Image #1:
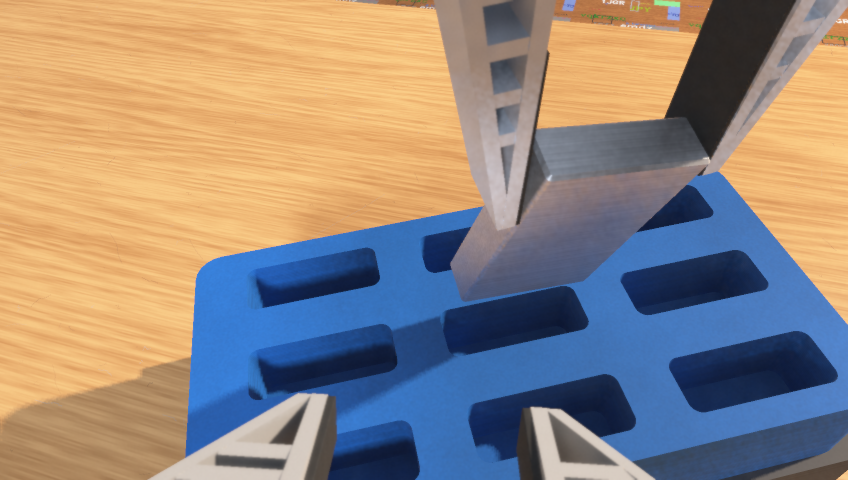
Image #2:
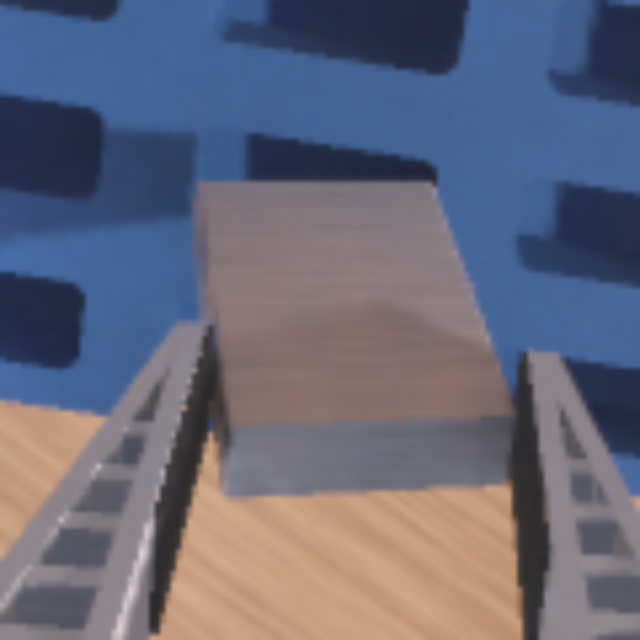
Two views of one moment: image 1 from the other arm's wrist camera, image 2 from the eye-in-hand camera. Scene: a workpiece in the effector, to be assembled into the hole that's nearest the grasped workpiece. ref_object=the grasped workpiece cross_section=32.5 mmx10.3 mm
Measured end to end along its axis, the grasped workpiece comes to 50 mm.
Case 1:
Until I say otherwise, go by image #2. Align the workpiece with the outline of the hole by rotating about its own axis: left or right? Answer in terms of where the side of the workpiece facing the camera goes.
Right
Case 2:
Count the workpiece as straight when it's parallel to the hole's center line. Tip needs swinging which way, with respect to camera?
Away from the camera.
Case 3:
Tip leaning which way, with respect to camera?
Toward the camera.
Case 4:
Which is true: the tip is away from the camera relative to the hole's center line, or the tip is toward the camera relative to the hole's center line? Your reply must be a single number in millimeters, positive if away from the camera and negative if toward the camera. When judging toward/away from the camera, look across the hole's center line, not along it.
-1.9
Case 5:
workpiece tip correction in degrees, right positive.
14
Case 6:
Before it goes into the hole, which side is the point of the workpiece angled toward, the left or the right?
It's angled toward the left.
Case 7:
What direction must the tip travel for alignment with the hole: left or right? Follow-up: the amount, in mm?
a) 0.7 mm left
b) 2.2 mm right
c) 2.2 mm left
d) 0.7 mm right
a
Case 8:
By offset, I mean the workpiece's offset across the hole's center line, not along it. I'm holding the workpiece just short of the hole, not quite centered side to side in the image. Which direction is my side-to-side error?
Rightward.
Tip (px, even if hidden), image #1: [518, 272]
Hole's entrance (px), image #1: [513, 319]
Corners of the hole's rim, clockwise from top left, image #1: [437, 311], [571, 283], [592, 327], [450, 358]
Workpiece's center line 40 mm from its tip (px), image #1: [596, 177]
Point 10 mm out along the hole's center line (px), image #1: [515, 296]
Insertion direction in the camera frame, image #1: [0.06, 0.67, 0.74]
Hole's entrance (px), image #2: [310, 189]
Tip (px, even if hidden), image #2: [312, 210]
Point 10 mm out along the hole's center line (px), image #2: [307, 208]
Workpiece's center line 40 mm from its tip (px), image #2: [358, 403]
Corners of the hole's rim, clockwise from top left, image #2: [194, 123], [441, 162], [425, 254], [182, 216]
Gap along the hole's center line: 16.6 mm
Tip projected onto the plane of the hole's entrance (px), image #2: [318, 178]
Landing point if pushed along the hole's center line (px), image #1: [514, 313]
